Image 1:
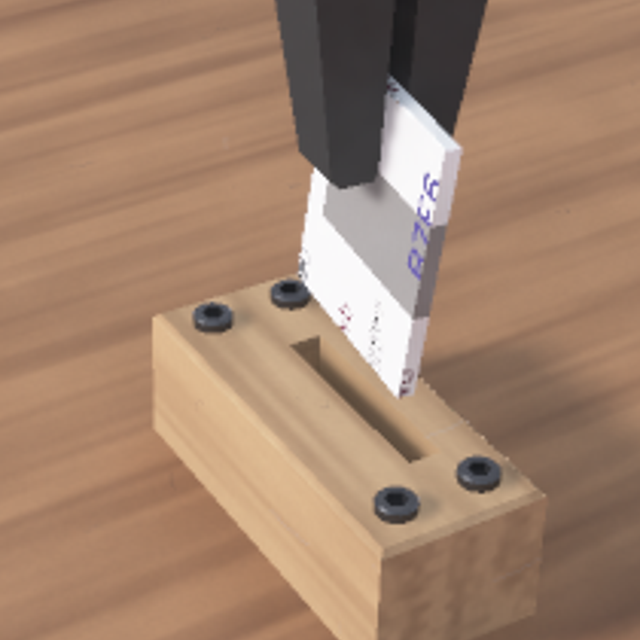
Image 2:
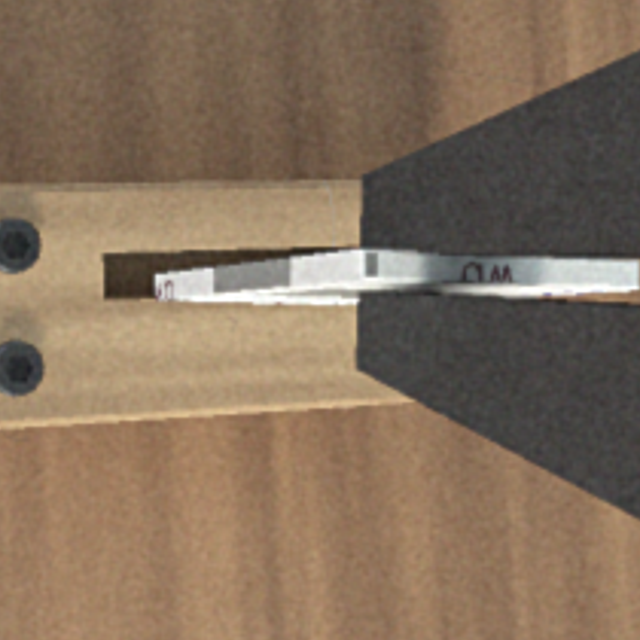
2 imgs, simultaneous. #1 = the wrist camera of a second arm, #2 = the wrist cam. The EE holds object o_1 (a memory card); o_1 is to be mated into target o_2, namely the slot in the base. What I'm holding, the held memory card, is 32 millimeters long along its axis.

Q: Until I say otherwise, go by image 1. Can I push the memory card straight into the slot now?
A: Not yet. Tilt the memory card's rear end 5.9° left, pivoting on its leading end. Twist it 3.3° counterclockwise, as seen from its rear end. Shift the memory card 1.4 mm right. Then push it straight in.
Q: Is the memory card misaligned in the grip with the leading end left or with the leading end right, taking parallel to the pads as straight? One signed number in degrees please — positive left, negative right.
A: +4.2
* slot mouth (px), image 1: x=362, y=396
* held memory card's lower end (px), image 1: x=353, y=334
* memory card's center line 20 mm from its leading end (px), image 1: x=379, y=185
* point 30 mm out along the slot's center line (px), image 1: x=373, y=171
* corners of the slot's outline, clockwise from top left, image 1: x=289, y=345, x=319, y=335, x=441, y=451, x=409, y=463
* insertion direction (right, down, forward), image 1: [-0.05, 0.86, 0.51]
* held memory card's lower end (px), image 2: x=277, y=291
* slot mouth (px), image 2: x=236, y=272
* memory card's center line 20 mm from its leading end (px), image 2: x=409, y=279
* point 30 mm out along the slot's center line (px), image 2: x=399, y=278
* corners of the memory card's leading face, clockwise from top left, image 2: x=153, y=275, x=393, y=282, x=393, y=306, x=153, y=300
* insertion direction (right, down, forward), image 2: [-0.35, -0.03, 0.94]
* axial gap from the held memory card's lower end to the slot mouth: 9.1 mm
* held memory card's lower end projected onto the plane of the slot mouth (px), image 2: x=235, y=288
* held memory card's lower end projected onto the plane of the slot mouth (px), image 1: x=350, y=399
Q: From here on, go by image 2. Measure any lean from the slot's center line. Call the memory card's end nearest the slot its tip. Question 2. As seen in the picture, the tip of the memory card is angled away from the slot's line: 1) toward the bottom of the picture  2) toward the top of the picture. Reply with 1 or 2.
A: 1
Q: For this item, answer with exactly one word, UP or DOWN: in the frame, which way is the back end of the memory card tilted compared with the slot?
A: UP
